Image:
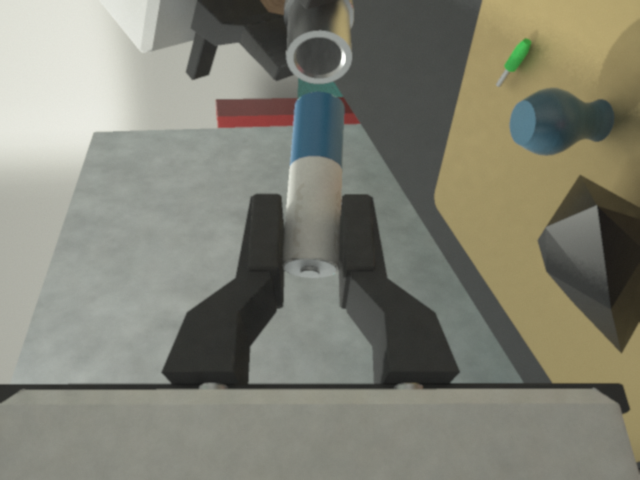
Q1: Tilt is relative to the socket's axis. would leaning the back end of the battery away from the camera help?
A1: no
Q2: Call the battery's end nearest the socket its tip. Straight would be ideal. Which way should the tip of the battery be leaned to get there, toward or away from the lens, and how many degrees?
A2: Away from the lens, 6°
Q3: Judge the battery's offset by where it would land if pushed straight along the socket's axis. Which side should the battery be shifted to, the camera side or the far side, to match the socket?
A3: The far side, 6.0 mm.
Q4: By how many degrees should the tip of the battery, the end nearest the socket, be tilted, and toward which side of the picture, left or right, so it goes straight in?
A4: 3° to the left
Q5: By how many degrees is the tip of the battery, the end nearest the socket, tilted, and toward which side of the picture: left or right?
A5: 3° to the right
